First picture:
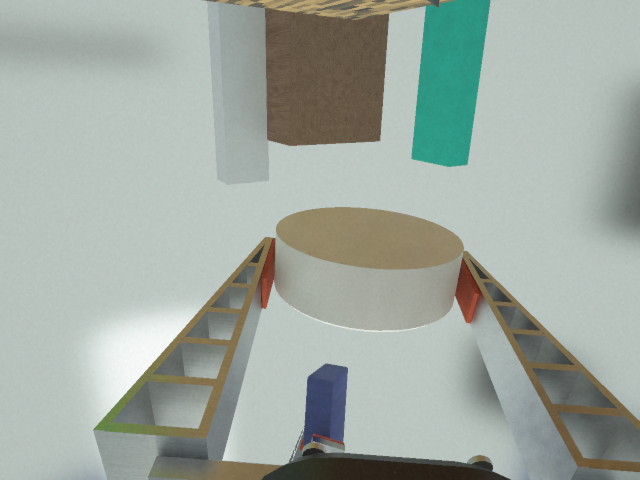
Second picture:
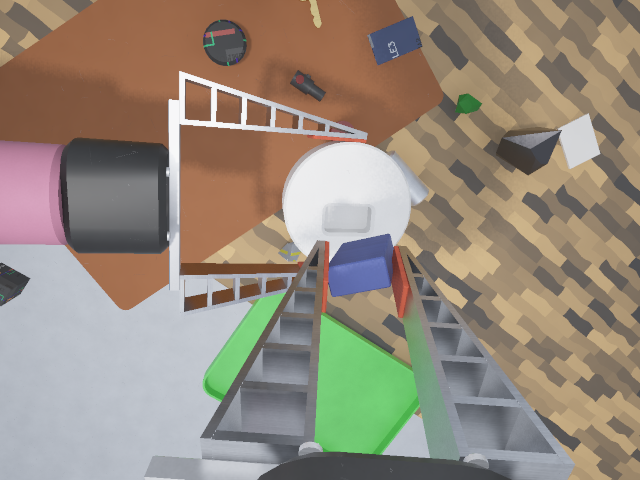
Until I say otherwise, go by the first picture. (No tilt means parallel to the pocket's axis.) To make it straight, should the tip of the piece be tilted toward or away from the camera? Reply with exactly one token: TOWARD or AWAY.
TOWARD
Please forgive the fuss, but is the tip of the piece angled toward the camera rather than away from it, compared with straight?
No
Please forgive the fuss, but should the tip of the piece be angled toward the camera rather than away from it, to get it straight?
Yes
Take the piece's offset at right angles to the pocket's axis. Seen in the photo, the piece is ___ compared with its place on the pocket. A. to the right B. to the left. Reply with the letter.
B
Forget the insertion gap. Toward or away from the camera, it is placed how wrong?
Too far away from the camera
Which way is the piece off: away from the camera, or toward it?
away
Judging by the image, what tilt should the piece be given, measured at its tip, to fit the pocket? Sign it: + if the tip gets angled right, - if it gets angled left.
2°
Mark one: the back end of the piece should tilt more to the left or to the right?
left
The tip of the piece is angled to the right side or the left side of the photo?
It is angled to the left side.
